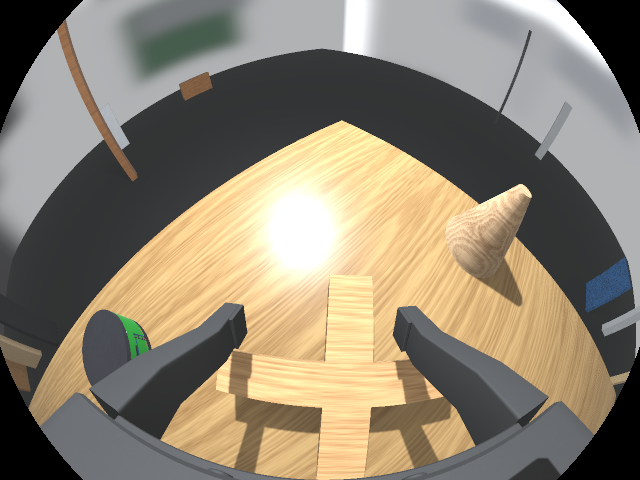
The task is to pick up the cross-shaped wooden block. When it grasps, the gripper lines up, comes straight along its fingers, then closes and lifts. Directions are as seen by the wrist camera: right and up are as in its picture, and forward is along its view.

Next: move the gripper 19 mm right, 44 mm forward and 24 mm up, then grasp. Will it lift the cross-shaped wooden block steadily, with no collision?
Yes.

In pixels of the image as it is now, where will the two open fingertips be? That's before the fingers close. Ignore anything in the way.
(288, 268) and (400, 269)

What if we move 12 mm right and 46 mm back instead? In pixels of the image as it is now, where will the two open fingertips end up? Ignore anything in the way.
(235, 363) and (455, 356)

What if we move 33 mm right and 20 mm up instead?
(302, 287) and (446, 284)
